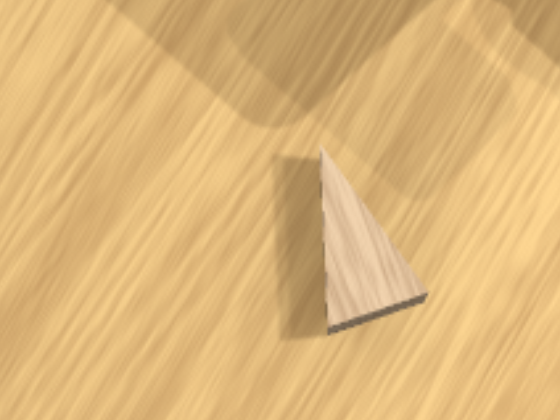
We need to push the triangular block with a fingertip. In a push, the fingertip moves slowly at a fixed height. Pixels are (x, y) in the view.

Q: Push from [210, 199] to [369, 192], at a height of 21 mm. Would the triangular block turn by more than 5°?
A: Yes
